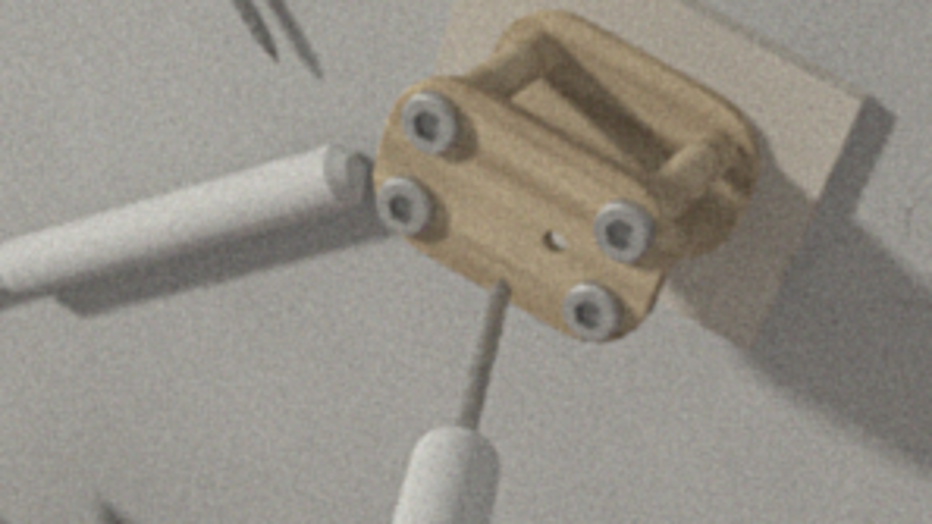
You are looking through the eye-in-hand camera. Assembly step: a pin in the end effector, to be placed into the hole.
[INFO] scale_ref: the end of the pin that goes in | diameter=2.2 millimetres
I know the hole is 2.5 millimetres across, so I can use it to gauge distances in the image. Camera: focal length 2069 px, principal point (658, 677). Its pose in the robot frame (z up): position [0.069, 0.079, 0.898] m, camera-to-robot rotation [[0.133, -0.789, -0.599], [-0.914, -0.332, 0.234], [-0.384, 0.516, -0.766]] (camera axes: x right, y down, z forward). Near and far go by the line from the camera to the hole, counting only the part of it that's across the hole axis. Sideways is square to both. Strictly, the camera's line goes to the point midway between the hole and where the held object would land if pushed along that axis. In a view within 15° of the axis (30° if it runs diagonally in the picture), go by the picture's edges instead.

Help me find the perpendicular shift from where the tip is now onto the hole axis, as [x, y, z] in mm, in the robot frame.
[0.3, -1.0, 0.0]
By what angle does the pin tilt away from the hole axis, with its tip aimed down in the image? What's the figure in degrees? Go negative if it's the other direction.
-14
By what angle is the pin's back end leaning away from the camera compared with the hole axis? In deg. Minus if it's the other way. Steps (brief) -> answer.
Tip at (504, 278)
30 mm back along its center line: (469, 416)
If it were straight, that would be at (362, 397)
The difference has a component of 58.1 px toward the camera
At about 8.38 px/mm, that's 58.1 / 8.38 = 6.9 mm
Its back end leans asin(6.9 / 30) = 13° that way, so its tip points away from the camera
Answer: -13
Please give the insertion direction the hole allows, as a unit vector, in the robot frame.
[0.00, 0.00, -1.00]
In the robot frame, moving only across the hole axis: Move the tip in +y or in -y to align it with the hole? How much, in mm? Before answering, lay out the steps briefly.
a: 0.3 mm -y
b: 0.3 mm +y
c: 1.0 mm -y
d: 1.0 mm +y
Move down in the image ≈ 0.6 mm, along [-0.62, -0.78, 0.00]
Move away from the camera ≈ -0.9 mm, along [-0.78, 0.62, 0.00]
y: 0.6 × -0.78 + -0.9 × 0.62 = -1.0 mm
Answer: c
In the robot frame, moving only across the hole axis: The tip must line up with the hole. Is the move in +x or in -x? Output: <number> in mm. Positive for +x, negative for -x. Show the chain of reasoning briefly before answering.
Move down in the image ≈ 0.6 mm, along [-0.62, -0.78, 0.00]
Move away from the camera ≈ -0.9 mm, along [-0.78, 0.62, 0.00]
x: 0.6 × -0.62 + -0.9 × -0.78 = 0.3 mm
Answer: 0.3
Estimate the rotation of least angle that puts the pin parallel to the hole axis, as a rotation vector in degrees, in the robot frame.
[-20, -1, 0]
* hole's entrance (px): (554, 243)
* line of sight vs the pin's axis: 25 degrees
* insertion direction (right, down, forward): [0.38, -0.52, 0.77]
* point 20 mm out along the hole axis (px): (470, 314)
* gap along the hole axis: 10.2 mm
